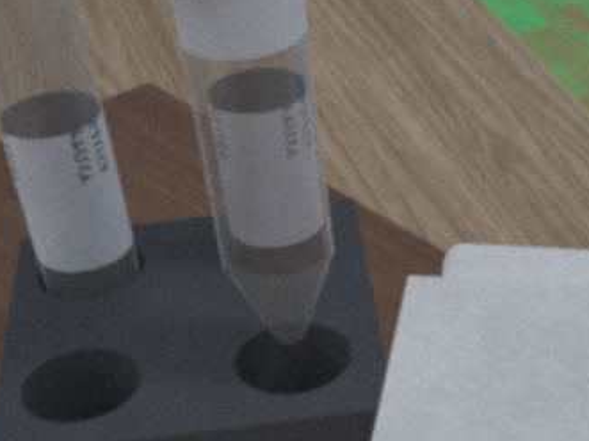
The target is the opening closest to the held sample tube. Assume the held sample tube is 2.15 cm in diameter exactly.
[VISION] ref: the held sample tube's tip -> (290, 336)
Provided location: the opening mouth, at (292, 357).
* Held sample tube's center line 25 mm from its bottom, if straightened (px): (274, 228)

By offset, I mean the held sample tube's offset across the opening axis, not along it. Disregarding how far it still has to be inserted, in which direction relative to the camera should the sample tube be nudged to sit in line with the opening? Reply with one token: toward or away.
away

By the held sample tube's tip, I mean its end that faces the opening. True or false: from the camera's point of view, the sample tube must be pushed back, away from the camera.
True

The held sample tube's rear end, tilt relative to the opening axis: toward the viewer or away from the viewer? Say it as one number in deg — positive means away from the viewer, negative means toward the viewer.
0

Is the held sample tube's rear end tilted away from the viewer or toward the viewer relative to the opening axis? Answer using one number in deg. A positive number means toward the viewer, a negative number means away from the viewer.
0
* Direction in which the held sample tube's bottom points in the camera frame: [0.07, 0.73, 0.68]
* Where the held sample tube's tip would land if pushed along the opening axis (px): (294, 360)
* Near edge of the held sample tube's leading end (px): (291, 343)
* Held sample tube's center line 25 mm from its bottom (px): (273, 229)
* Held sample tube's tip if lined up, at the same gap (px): (289, 333)
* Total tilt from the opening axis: 1°
